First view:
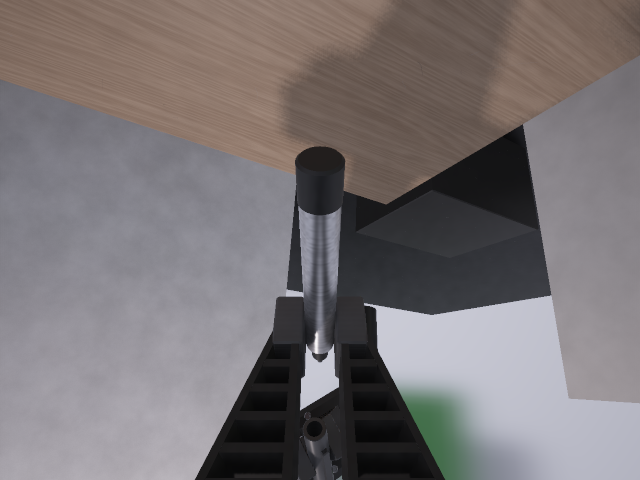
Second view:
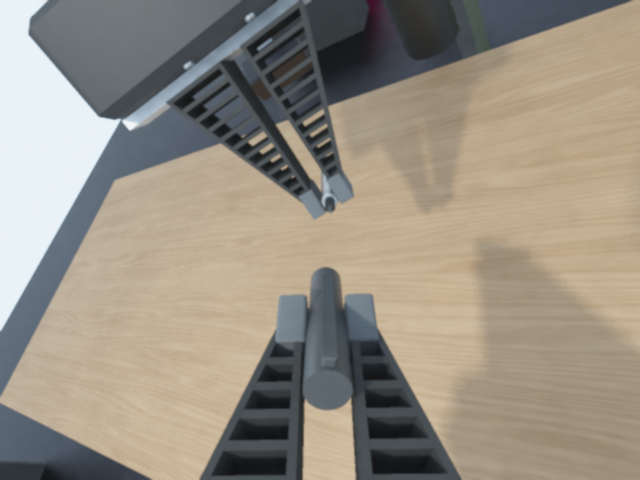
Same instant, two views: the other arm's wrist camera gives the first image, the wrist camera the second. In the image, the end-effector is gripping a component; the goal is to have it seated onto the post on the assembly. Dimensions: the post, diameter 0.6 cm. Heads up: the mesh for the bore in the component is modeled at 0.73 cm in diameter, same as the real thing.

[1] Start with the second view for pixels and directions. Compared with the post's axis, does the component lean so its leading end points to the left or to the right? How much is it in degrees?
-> 0°
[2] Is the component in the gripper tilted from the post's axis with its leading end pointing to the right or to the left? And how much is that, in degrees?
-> 0°
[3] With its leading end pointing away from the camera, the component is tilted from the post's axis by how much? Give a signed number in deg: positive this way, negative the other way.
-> +10
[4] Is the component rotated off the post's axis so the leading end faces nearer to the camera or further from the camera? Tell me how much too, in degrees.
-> Further, 10°
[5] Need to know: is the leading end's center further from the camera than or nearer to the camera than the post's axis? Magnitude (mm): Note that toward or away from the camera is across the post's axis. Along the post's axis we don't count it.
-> Nearer, 1.8 mm
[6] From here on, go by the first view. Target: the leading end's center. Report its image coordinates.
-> [314, 428]
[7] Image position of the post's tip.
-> [319, 360]
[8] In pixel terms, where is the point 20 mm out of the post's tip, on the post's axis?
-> [319, 383]
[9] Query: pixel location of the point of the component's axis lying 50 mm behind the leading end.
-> [322, 473]
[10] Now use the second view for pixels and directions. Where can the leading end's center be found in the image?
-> [325, 280]
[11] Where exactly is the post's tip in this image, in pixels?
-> [330, 212]
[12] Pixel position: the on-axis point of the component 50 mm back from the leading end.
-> [327, 370]
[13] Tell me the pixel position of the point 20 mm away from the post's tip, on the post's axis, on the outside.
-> [332, 230]
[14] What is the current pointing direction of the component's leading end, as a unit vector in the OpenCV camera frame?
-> [0.01, -0.33, 0.94]
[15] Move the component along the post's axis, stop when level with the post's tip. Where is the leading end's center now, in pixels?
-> [322, 209]
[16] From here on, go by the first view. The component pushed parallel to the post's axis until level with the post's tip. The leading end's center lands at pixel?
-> [312, 369]
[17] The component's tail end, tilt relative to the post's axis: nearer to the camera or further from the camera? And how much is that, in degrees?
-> Nearer, 9°
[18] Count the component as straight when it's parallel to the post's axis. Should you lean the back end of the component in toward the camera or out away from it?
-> away
